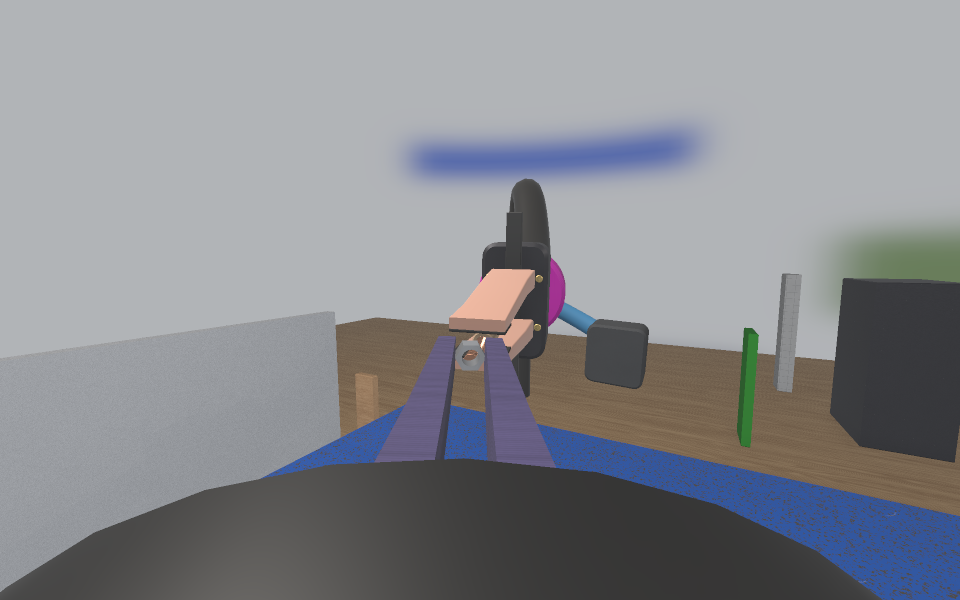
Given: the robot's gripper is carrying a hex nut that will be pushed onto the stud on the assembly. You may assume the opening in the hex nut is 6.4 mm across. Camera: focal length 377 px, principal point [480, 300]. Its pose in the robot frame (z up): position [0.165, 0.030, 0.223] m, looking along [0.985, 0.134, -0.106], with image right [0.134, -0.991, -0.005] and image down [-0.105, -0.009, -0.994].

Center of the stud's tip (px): [471, 361]
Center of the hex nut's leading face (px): [469, 352]
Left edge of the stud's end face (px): [463, 360]
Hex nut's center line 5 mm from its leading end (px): [470, 357]
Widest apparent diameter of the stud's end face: 15 px
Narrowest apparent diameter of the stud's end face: 14 px
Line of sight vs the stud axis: 27°
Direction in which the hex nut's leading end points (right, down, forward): [-0.14, -0.25, 0.96]
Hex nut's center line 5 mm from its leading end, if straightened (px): [465, 357]
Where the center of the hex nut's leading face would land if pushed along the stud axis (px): [471, 349]
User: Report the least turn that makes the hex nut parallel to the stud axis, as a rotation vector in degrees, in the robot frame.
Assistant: [3, 1, -21]
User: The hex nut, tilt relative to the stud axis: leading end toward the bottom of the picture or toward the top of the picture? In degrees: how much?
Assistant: 1° up
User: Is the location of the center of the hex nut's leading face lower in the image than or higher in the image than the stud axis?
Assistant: Higher
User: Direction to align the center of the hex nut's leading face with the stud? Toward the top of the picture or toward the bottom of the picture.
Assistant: Down
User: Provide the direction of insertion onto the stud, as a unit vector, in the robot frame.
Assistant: [0.99, -0.09, 0.13]
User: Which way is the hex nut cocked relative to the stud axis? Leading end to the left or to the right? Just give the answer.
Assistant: Left
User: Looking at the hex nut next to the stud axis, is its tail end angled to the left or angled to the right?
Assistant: Right
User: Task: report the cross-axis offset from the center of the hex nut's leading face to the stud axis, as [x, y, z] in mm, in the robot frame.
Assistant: [0.6, 0.2, -4.6]
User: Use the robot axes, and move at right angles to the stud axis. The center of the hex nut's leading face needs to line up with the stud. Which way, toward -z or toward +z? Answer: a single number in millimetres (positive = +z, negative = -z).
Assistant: -4.6
